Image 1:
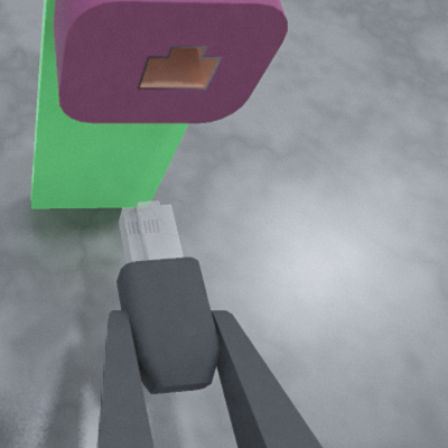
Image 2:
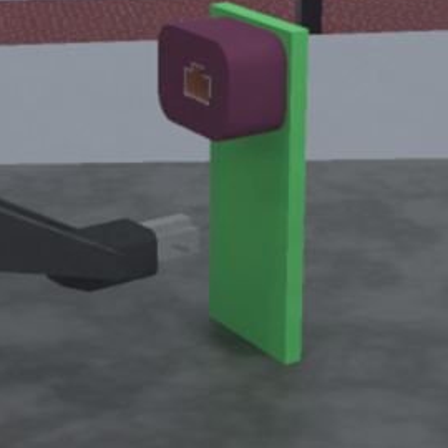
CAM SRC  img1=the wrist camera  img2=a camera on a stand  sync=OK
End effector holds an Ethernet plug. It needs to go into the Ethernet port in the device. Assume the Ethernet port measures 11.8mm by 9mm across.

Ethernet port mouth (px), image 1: [178, 73]
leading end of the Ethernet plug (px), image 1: [144, 212]
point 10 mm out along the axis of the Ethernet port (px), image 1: [188, 119]
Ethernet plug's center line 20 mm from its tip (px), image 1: [160, 290]
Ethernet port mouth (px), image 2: [196, 85]
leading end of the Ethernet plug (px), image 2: [187, 234]
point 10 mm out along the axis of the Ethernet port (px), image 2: [164, 91]
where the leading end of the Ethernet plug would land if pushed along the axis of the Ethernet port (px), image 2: [202, 231]
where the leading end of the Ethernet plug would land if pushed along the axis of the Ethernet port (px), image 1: [141, 195]
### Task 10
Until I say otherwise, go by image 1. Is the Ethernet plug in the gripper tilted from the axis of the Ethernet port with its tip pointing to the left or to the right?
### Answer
left
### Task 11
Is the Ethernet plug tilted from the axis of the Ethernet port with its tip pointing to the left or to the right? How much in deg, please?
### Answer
2° left
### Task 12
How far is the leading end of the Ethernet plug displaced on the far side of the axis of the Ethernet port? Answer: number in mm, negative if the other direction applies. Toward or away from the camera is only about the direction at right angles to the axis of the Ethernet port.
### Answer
+39.0
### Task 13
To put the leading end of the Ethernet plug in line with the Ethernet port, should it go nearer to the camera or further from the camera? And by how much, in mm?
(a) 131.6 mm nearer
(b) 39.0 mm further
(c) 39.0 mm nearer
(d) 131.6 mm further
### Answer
c
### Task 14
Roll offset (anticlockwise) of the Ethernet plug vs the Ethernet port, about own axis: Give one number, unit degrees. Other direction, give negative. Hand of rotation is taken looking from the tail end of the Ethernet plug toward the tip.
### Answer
+3
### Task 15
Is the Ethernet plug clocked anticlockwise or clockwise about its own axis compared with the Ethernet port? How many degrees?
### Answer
3° anticlockwise
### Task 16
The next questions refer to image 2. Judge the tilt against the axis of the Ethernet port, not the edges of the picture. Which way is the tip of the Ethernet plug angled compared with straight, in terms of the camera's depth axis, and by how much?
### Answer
Away from the camera, 2°
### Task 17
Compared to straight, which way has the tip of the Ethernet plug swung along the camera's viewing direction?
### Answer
Away from the camera
